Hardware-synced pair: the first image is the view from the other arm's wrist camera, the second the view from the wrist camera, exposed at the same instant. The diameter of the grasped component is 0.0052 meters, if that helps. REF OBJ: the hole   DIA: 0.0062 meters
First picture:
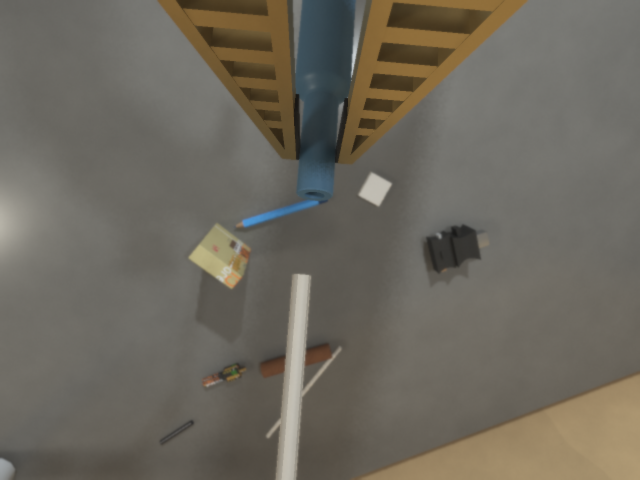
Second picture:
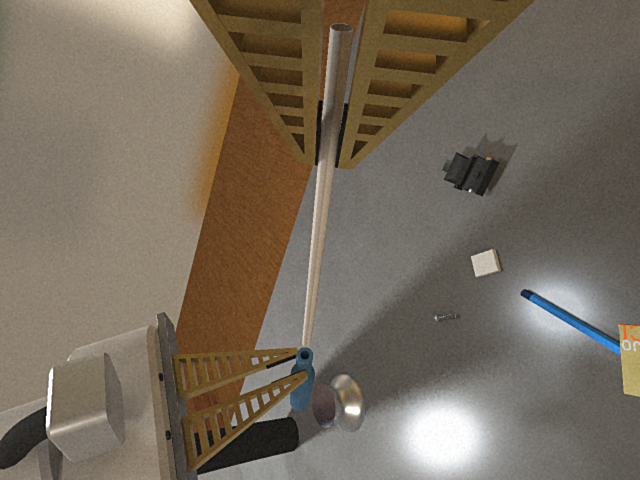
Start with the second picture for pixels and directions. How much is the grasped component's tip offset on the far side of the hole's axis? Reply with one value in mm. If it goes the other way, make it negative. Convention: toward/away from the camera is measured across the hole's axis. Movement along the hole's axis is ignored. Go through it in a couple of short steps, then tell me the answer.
The second picture: leading end at (306,343), hole at (304,355)
The first picture: leading end at (301,275), hole at (314,195)
Let g be the gap along the axis, d the offset away from the second picture's camera, and s the offset to the right in the second picture
s ≈ 0.1 mm
In the second picture it looks 7.0 mm out along the axis: 0.37 g + 0.93 d = 7.0
In the first picture it looks 22.9 mm out along the axis: 0.95 g + 0.14 d + 0.29 s = 22.9
Solving: g = 24.4 mm, d = -2.2 mm
So: -2.2
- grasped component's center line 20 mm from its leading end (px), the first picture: (296,347)
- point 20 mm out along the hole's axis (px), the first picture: (309,260)
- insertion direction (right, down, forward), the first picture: [0.07, -0.98, 0.18]
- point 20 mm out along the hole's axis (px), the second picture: (306,342)
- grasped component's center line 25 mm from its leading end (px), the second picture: (308,324)
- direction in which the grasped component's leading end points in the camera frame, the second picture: [-0.07, 0.63, 0.78]
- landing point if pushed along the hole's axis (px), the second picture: (304,358)
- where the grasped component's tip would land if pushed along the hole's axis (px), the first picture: (308,194)
